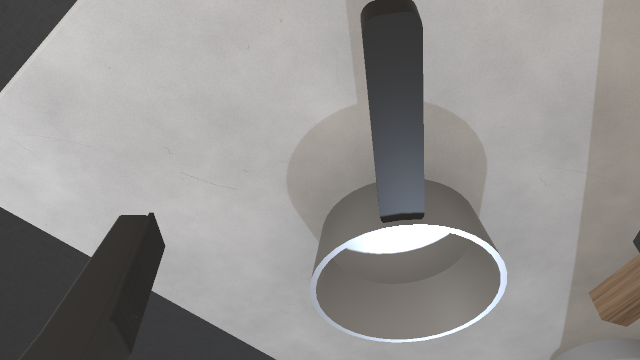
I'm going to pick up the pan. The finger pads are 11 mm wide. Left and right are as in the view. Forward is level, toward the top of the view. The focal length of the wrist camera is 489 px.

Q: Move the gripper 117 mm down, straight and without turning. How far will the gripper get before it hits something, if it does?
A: All the way

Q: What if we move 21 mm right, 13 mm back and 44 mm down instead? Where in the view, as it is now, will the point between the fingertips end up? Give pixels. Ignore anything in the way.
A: (445, 151)

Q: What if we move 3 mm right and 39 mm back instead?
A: (394, 324)

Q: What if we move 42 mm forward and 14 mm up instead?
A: (441, 100)

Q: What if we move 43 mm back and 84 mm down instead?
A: (364, 148)

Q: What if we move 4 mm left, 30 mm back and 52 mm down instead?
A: (359, 175)

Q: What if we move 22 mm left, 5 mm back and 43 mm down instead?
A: (306, 130)

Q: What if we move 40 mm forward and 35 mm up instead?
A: (472, 213)
